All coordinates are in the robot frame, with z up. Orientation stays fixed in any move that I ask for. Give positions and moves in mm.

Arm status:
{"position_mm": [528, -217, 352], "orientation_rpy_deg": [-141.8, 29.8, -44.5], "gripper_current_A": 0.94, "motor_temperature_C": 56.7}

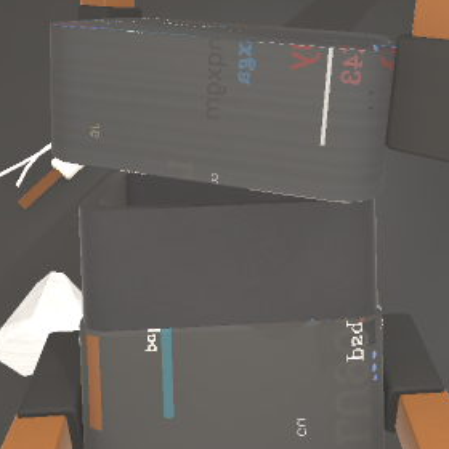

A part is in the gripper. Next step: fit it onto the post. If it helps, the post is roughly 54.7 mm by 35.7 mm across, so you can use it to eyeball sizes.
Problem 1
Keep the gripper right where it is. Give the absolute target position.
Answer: [528, -217, 352]
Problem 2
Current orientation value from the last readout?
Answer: [-141.8, 29.8, -44.5]
